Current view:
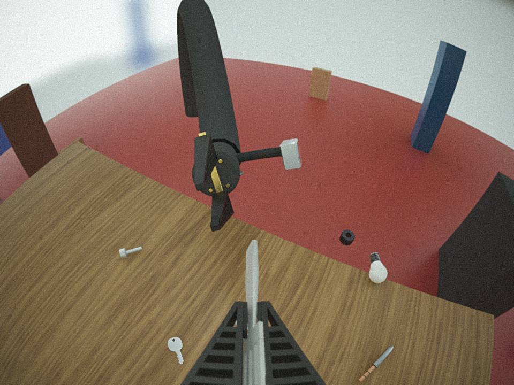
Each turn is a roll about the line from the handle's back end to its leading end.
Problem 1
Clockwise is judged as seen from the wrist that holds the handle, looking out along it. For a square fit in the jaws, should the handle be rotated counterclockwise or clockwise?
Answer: counterclockwise

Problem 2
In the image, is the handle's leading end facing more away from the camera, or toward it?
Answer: away

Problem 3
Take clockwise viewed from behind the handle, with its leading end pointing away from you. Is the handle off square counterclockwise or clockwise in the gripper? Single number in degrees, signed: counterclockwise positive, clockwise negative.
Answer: -25
